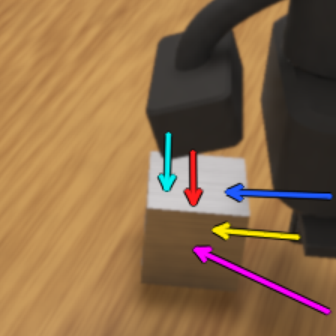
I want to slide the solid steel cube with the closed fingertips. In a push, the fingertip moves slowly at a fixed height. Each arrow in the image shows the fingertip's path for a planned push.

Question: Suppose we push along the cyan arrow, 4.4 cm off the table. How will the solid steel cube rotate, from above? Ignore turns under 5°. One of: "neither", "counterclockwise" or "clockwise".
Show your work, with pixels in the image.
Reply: The push goes from [168, 134] to [166, 188].
In the image, it goes mostly down.
The center of mass is at [192, 220]. Projected to the push's height, it's at [196, 189].
The push's line passes left of the center of mass.
Pushing down, left of the center of mass, turns it counterclockwise.
Answer: counterclockwise
